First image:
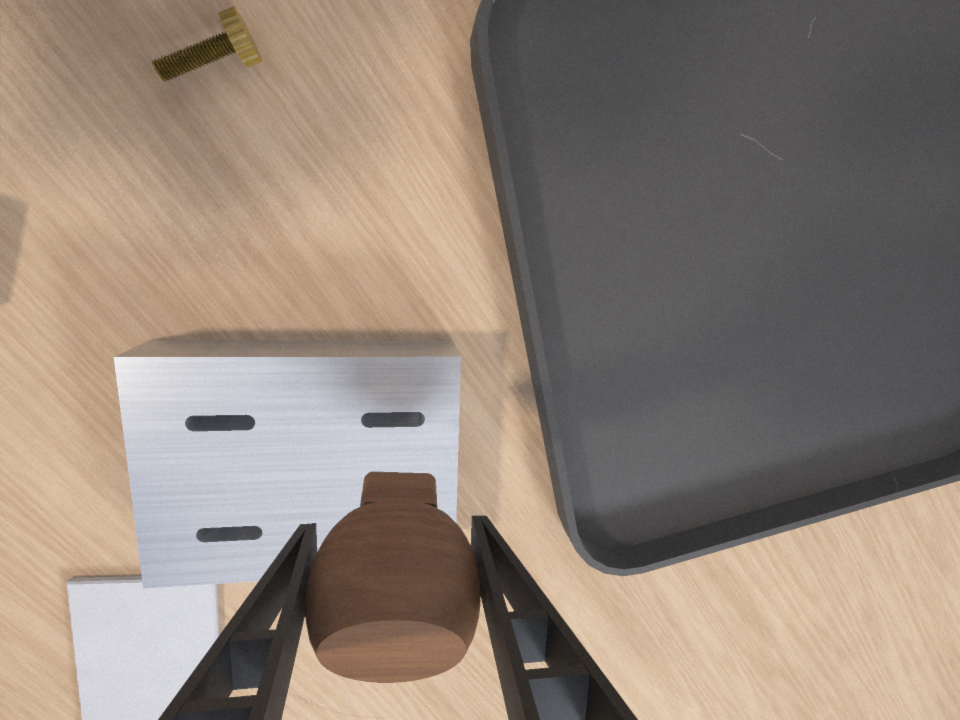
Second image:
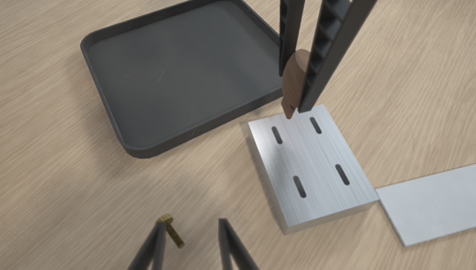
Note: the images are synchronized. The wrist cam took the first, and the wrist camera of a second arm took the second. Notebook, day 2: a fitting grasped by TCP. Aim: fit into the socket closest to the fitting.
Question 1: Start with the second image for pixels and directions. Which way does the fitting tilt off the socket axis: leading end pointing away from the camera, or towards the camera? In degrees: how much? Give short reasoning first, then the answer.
If it were straight, the fitting would be seen about 39° from end-on
It's seen about 43° from end-on
Its tail end leans 43 - 39 = 4° away from the camera, so its leading end points towards the camera
So: 4° towards

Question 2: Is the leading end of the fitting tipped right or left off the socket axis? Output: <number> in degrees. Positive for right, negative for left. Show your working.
Leading end at [285, 110]
30 mm back along its center line: [300, 78]
If it were straight, that would be at [291, 78]
The difference has a component of 8.2 px right
At about 1.71 px/mm, that's 8.2 / 1.71 = 4.8 mm
Its tail end leans asin(4.8 / 30) = 9° that way, so its leading end points left
So: -9

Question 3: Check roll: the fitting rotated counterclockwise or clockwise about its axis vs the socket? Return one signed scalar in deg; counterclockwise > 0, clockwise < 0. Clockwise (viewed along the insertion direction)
-3

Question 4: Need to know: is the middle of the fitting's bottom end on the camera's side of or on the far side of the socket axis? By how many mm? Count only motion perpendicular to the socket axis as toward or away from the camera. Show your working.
The second image: leading end at [285, 110], socket at [276, 135]
The first image: leading end at [400, 478], socket at [393, 419]
Let g be the gap along the axis, d the offset away from the second image's camera, and s the offset to the right in the second image
s ≈ 3.1 mm
In the second image it looks 17.2 mm out along the axis: 0.57 g + 0.82 d - 0.01 s = 17.2
In the first image it looks 1.7 mm across the axis (right is positive): 0.88 d - 0.47 s = 1.7
Solving: g = 25.1 mm, d = 3.6 mm
So: 3.6 mm to the far side
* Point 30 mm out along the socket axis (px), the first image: [392, 469]
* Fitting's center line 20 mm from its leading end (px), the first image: [397, 542]
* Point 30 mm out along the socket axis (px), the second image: [281, 109]
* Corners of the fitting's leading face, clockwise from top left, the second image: [280, 102], [284, 102], [291, 119], [286, 119]
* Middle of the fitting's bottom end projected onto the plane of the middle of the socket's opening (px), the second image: [281, 131]
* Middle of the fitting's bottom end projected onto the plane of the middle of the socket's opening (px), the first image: [399, 435]

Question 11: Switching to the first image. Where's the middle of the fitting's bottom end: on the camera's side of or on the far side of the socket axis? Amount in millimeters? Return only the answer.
4.5 mm to the far side
